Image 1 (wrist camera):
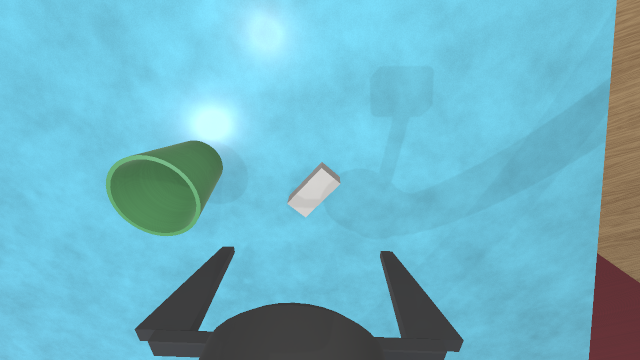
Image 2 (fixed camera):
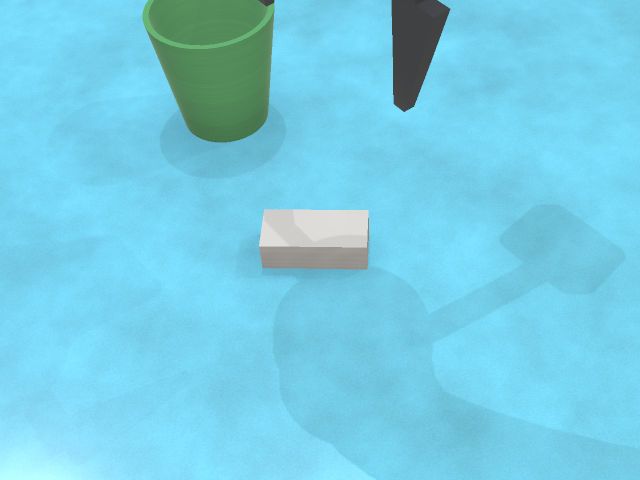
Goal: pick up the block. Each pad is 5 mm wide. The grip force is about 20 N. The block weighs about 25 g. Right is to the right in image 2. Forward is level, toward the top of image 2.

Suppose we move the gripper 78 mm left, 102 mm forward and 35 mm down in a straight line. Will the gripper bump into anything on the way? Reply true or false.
false
